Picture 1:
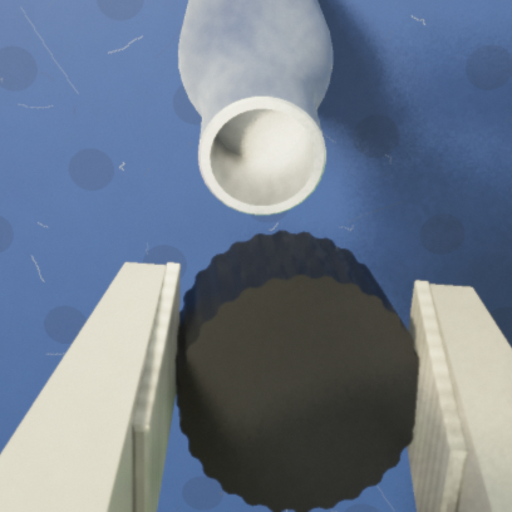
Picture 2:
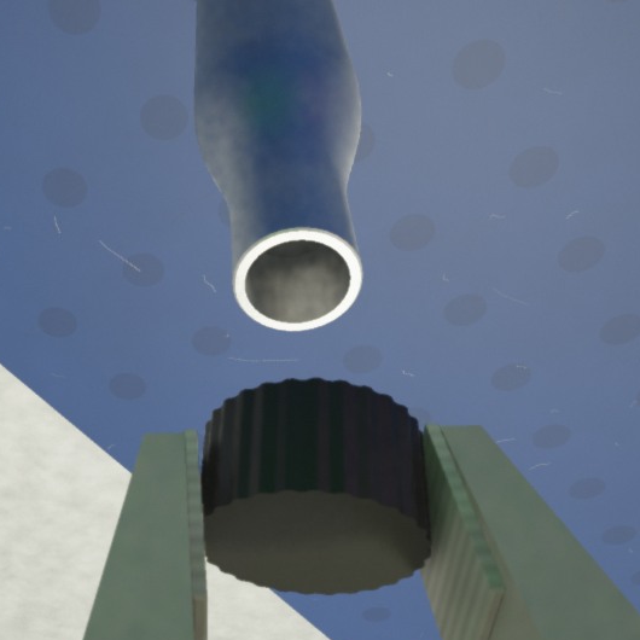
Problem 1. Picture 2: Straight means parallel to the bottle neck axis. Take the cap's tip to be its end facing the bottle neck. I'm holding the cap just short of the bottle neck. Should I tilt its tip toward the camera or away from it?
Away from the camera.
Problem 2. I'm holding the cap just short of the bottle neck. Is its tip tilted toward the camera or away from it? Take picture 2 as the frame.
Toward the camera.
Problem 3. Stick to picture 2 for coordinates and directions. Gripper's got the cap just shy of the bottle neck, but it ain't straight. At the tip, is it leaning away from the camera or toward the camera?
Toward
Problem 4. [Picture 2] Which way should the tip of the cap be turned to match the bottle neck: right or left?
Left
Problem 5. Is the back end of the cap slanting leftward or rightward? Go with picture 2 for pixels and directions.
It slants leftward.
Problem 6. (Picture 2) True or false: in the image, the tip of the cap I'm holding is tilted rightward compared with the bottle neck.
True
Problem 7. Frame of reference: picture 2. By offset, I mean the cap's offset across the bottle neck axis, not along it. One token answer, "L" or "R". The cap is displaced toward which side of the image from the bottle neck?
L
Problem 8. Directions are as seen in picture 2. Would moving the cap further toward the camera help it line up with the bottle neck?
No
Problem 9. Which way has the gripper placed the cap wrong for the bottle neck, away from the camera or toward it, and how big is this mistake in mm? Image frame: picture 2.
Toward the camera, 6 mm.
